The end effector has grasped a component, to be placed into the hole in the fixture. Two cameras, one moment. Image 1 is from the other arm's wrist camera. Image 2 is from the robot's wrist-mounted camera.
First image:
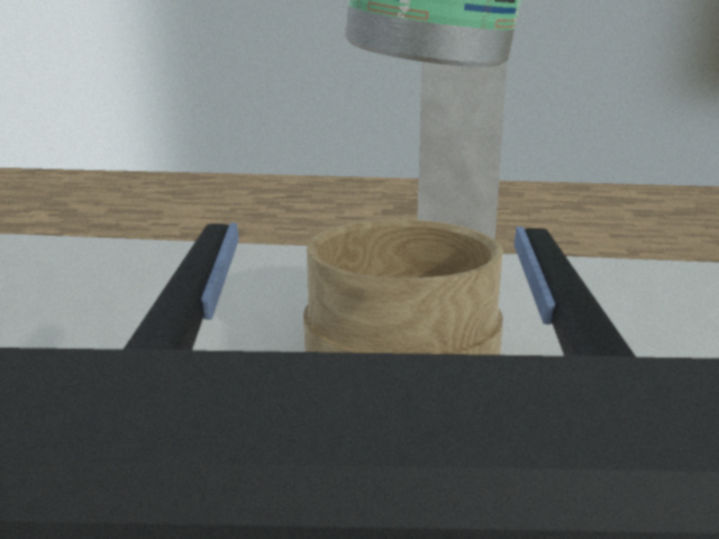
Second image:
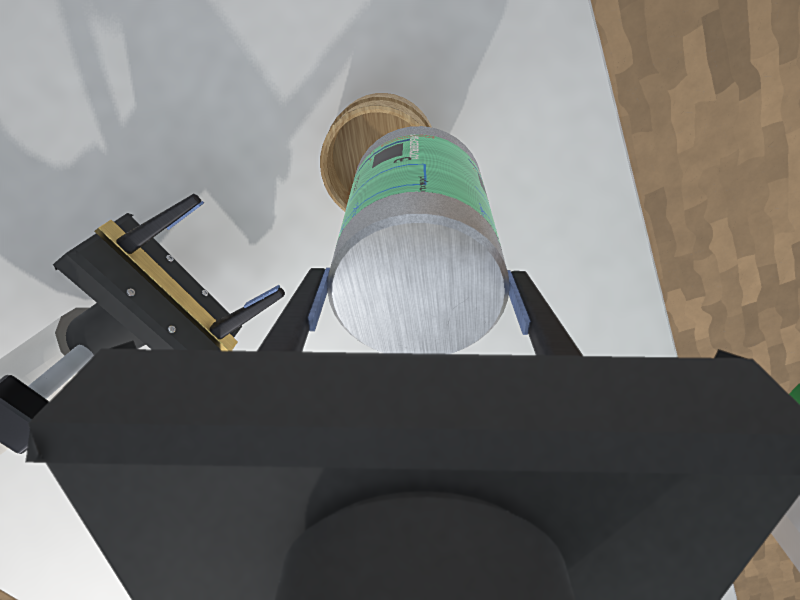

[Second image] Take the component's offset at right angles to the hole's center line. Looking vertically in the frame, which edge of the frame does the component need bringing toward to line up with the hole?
The bottom edge
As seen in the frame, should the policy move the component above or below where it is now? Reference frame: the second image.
Below
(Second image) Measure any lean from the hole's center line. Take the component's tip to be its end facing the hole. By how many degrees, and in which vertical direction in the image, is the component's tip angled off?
9° up
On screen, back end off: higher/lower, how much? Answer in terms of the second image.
Lower, 9°
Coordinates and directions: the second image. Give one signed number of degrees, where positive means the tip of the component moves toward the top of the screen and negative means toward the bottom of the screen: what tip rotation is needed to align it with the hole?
-9
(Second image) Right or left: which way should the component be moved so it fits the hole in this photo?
left
